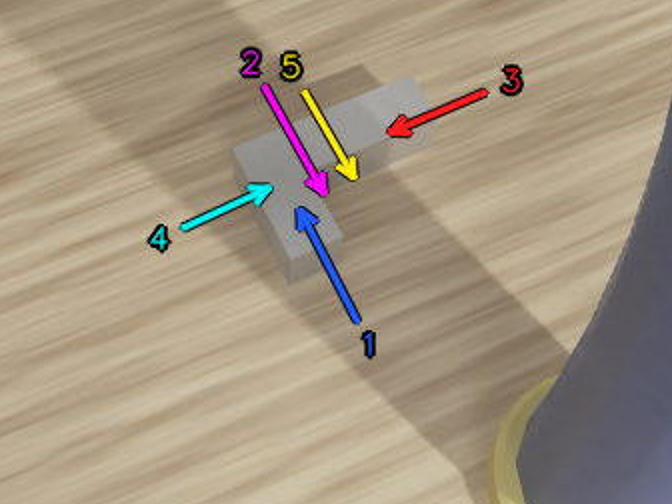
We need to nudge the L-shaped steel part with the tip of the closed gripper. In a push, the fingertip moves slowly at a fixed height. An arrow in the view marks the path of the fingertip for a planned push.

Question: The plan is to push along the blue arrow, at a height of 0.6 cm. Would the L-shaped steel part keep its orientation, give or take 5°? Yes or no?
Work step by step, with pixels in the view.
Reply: The push goes from [357, 320] to [300, 210].
In the view, it goes mostly up.
The center of mass is at [324, 169]. Projected to the push's height, it's at [322, 179].
The push's line passes left of the center of mass.
Pushing up, left of the center of mass, turns it clockwise.
Answer: No
